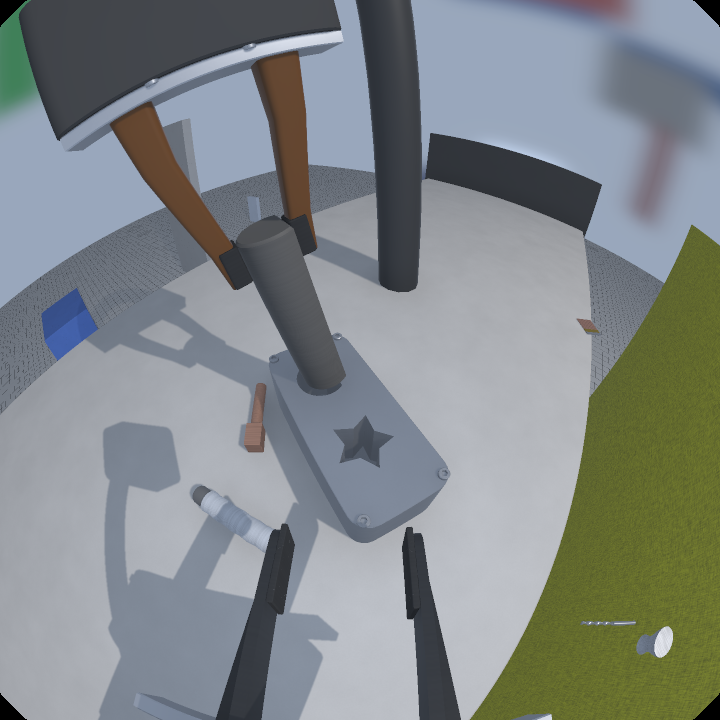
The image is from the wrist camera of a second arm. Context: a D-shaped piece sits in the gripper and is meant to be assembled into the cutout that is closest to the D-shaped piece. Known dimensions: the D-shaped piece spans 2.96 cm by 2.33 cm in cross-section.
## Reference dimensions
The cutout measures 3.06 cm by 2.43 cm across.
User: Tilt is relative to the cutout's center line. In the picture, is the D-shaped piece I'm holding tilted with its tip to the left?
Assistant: No
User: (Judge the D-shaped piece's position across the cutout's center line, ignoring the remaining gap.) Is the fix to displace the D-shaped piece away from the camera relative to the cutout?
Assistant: No
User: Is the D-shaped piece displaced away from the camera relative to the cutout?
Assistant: Yes
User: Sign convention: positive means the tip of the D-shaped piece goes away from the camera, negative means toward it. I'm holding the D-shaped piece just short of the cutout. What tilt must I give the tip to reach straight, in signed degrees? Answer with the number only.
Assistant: -2
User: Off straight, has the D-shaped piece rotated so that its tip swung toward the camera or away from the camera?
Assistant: Away from the camera
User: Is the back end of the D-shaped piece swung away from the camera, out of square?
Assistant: No
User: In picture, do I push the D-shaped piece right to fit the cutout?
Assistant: No
